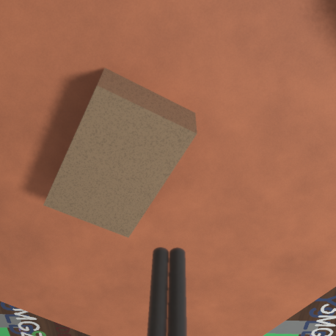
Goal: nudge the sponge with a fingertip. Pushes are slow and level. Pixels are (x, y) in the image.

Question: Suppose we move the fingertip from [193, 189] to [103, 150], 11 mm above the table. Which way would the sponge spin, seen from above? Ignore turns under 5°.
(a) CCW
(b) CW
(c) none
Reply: c
